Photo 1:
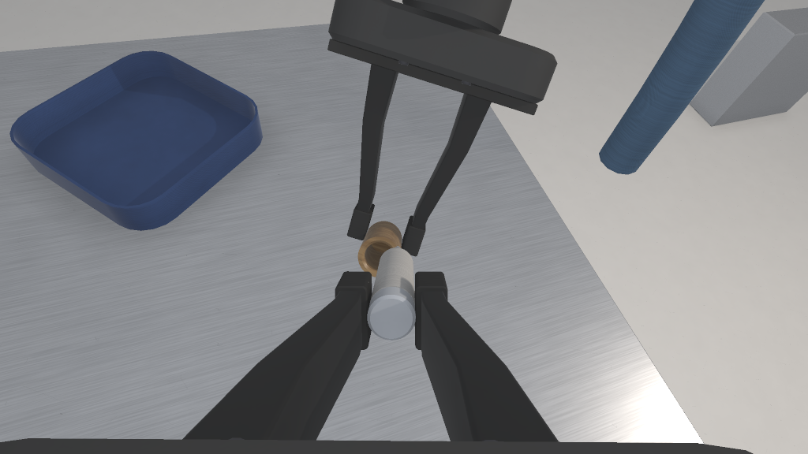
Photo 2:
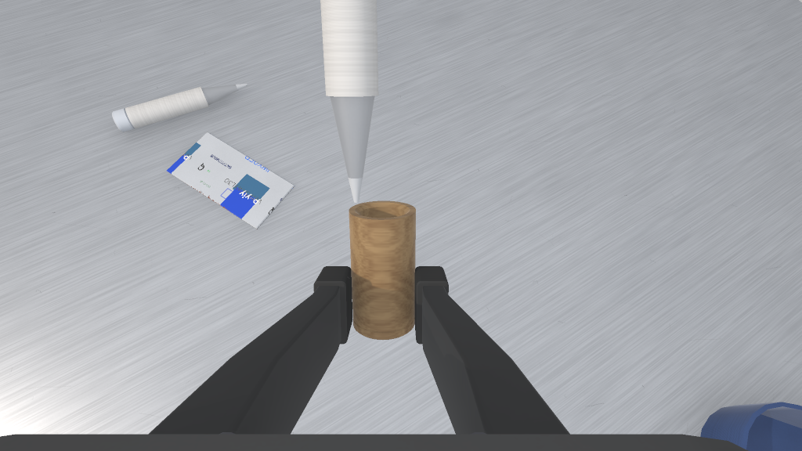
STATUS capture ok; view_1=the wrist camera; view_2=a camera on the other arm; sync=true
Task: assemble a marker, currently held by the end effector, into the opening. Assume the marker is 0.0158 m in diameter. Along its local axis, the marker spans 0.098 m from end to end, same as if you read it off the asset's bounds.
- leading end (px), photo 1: (397, 247)
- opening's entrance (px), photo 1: (379, 257)
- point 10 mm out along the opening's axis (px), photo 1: (377, 262)
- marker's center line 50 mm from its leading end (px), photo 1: (395, 274)
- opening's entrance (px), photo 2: (382, 209)
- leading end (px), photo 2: (356, 202)
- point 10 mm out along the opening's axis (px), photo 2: (382, 181)
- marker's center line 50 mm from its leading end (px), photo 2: (350, 35)
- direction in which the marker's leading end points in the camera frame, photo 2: [0.00, 0.94, 0.33]
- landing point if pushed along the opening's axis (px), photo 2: (357, 218)
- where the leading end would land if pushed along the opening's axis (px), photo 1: (398, 244)

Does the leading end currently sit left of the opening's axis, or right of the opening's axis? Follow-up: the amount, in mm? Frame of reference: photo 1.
right, 9 mm

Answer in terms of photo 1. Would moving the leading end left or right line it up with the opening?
left

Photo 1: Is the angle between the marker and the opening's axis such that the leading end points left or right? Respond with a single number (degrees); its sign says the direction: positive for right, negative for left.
0

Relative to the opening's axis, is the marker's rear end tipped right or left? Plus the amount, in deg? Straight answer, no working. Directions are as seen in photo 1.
0 degrees

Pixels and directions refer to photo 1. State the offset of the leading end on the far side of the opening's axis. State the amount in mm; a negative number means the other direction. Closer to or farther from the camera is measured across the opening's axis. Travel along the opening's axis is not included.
-9

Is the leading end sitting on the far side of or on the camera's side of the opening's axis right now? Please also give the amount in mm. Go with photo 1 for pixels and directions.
camera's side, 9 mm

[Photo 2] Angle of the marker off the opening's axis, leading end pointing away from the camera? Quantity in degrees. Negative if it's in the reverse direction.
1

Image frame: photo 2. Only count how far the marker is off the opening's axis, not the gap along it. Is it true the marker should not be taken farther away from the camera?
No

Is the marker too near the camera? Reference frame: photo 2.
Yes
